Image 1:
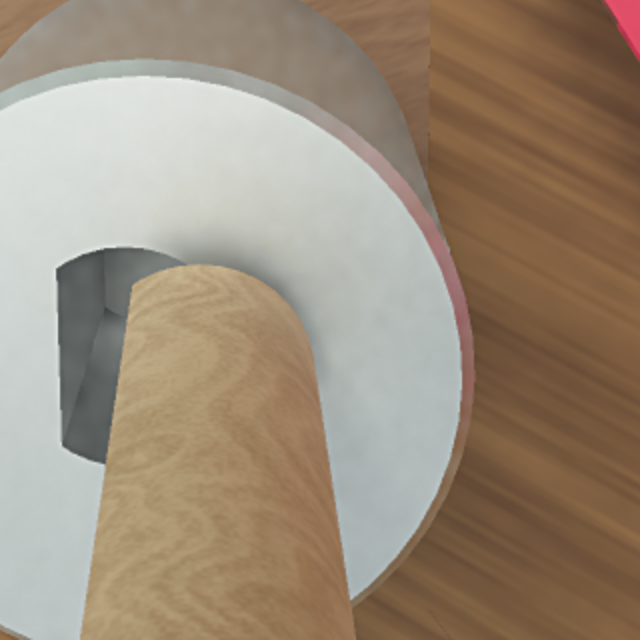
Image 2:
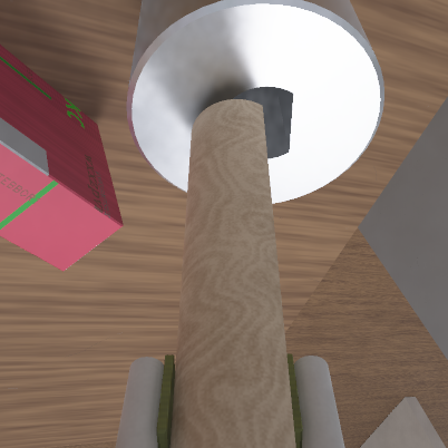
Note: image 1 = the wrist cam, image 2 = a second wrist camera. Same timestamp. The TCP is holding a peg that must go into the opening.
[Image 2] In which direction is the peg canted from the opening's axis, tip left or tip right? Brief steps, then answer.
Tip at [236, 136]
50 mm back along its center line: [240, 264]
If it were straight, that would be at [247, 266]
The difference has a component of 7.2 px left
At about 4.21 px/mm, that's 7.2 / 4.21 = 1.7 mm
Its rear end leans asin(1.7 / 50) = 2° that way, so its tip points right
Answer: Right

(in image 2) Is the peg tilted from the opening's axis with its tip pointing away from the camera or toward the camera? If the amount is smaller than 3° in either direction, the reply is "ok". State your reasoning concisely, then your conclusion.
If it were straight, the peg would be seen about 39° from end-on
It's seen about 37° from end-on
Its rear end leans 39 - 37 = 2° toward the camera, so its tip points away from the camera
Answer: ok
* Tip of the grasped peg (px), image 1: [200, 373]
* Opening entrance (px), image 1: [126, 358]
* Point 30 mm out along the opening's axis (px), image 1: [100, 462]
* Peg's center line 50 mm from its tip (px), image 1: [194, 591]
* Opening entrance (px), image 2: [264, 124]
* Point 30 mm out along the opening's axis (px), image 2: [274, 191]
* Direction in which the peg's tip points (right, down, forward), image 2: [0.00, -0.59, 0.80]
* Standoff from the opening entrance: 5.2 mm
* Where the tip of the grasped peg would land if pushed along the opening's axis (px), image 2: [235, 125]
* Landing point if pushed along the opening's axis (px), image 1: [202, 358]
